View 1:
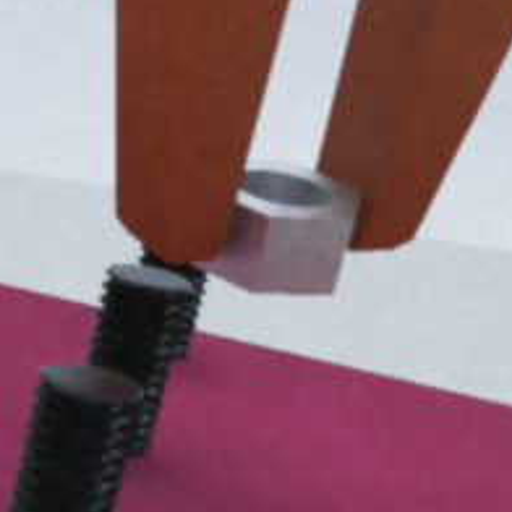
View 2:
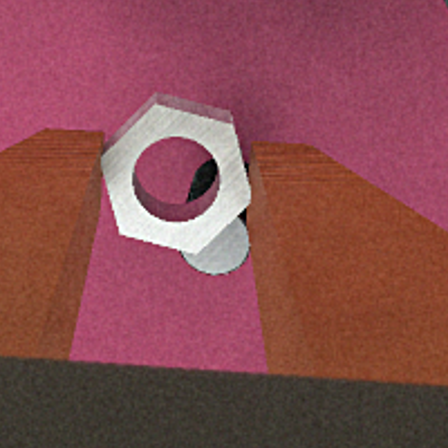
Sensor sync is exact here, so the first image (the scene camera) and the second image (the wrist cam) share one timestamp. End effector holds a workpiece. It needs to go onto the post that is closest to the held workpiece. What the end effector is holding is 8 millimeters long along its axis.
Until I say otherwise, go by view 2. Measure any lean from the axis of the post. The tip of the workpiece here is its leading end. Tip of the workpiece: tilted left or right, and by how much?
Left by 4.5°
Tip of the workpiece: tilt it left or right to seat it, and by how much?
Right by 4.5°
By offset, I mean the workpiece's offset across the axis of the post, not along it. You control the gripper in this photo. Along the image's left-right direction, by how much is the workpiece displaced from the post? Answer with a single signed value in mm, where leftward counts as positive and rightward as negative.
+7.1 mm
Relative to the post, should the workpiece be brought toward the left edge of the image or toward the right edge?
It should be brought toward the right edge.
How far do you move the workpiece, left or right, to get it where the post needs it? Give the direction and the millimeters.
7.1 mm right
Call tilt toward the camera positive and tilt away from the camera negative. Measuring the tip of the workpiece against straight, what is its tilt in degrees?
-7.7°
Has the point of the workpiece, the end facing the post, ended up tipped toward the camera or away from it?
Away from it
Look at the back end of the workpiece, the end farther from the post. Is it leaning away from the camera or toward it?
Toward it
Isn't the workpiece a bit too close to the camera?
Yes
